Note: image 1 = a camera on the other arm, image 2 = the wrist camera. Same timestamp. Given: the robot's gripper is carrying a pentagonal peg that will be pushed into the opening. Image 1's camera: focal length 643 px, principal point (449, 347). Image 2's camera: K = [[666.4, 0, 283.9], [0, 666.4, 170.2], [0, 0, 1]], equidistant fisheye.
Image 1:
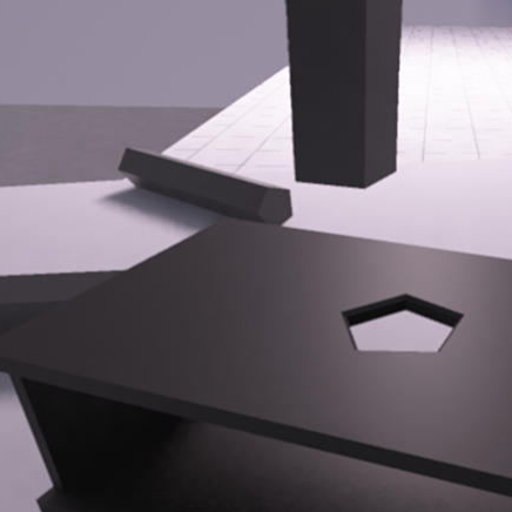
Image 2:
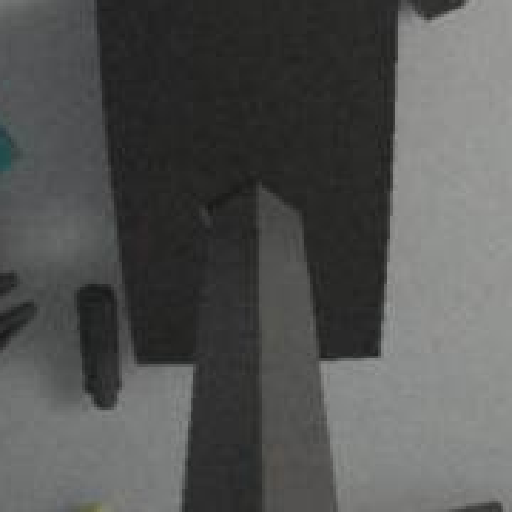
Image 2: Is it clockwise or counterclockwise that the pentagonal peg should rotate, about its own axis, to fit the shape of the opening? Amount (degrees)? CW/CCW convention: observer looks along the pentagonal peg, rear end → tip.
counterclockwise, 4 degrees
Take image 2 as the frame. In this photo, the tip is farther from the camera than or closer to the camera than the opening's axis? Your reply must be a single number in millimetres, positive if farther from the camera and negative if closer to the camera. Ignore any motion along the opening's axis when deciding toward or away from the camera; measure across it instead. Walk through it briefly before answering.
Image 2: tip at (255, 224), opening at (247, 220)
Image 1: tip at (340, 171), opening at (401, 322)
Let g be the gap along the axis, d the offset away from image 2's camera, and s the offset to the right in image 2
s ≈ 2.1 mm
In image 2 it looks 0.8 mm out along the axis: 0.43 g + 0.9 d - 0.01 s = 0.8
In image 1 it looks 30.3 mm out along the axis: 0.88 g - 0.2 d + 0.44 s = 30.3
Solving: g = 30.3 mm, d = -13.6 mm
Answer: -13.6
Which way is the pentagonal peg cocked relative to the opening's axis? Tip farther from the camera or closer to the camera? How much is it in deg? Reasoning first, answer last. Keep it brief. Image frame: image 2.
If it were straight, the pentagonal peg would be seen about 25° from end-on
It's seen about 29° from end-on
Its rear end leans 29 - 25 = 4° farther from the camera, so its tip points closer to the camera
Answer: closer, 4 degrees
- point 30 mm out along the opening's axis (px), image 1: (398, 184)
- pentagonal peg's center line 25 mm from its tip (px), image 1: (339, 32)
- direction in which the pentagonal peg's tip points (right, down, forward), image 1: [-0.08, 0.84, 0.53]
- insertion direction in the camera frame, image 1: [-0.02, 0.86, 0.51]
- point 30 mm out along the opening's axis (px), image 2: (246, 271)
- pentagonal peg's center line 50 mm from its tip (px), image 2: (256, 359)
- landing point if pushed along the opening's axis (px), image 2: (254, 178)
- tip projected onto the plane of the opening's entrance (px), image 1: (350, 307)
